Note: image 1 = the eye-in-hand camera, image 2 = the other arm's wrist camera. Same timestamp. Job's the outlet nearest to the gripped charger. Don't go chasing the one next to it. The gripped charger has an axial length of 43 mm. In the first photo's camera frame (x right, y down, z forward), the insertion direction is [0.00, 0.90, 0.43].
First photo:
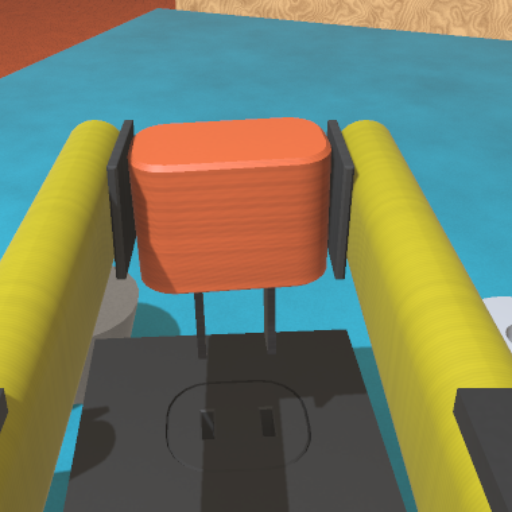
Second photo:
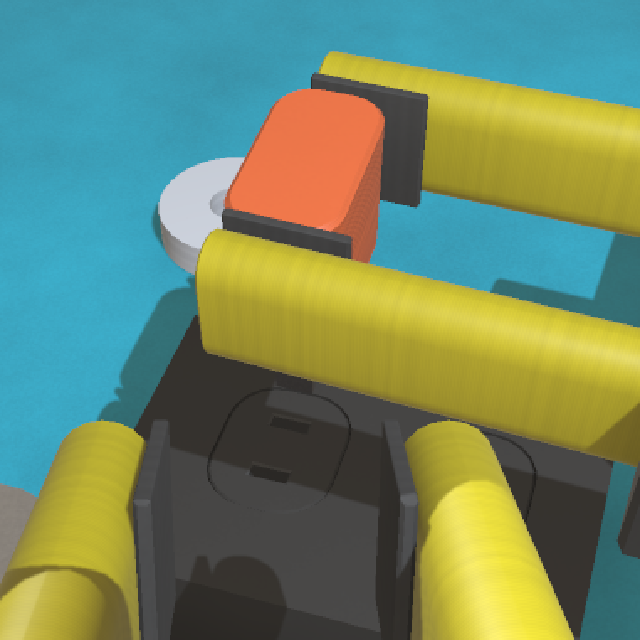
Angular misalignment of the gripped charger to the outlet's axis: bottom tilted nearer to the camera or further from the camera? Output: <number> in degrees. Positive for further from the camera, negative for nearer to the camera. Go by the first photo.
+1
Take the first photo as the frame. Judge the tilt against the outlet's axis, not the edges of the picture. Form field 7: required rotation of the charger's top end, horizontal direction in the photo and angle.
Right, 2°
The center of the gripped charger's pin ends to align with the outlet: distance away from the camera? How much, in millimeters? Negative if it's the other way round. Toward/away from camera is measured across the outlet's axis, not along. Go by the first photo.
+5.9
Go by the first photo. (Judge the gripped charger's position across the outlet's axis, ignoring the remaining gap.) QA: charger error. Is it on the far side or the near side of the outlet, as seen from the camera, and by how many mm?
Near side, 5.9 mm
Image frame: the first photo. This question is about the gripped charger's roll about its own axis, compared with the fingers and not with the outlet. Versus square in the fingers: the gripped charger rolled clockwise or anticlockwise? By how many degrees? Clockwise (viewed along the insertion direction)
4° anticlockwise
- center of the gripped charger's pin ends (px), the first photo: (236, 346)
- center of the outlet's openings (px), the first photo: (237, 422)
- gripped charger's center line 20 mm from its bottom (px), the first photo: (232, 257)
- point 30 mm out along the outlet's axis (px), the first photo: (238, 308)
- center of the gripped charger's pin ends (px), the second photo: (306, 361)
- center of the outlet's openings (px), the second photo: (279, 447)
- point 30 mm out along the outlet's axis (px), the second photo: (274, 333)
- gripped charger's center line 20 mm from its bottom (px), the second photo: (306, 274)
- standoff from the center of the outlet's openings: 25.8 mm
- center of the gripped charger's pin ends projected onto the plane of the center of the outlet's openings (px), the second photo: (308, 458)
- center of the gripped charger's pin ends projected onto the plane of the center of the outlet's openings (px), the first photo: (235, 445)
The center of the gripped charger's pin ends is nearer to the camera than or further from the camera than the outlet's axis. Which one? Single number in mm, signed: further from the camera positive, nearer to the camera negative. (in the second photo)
-2.7
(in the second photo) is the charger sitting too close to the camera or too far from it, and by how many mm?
too close to the camera, 2.7 mm
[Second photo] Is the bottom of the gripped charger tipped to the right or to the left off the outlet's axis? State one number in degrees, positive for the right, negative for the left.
-1
